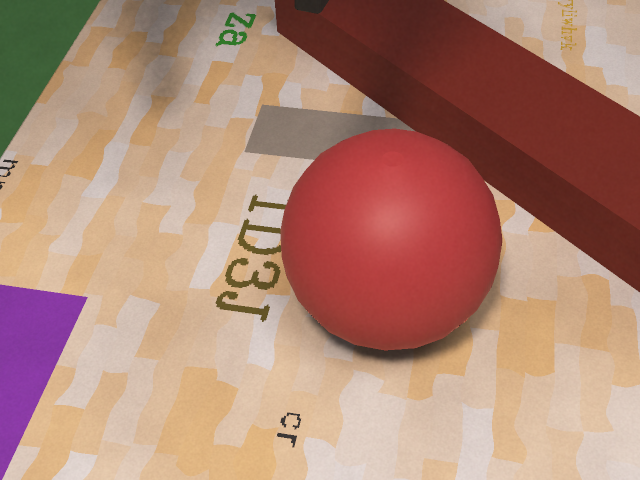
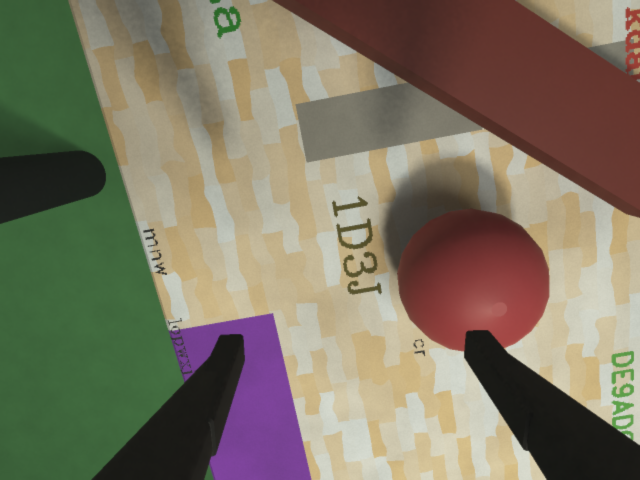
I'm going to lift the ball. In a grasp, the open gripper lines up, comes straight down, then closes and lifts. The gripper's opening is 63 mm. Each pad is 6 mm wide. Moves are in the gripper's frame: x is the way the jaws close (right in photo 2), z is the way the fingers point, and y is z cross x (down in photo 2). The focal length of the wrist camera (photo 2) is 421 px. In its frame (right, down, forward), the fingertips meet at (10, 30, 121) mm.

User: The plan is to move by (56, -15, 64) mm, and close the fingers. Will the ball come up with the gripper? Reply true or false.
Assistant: false

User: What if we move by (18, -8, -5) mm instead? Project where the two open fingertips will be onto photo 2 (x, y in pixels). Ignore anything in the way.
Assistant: (307, 328) and (539, 324)

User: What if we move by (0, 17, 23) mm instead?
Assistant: (257, 357) and (438, 354)
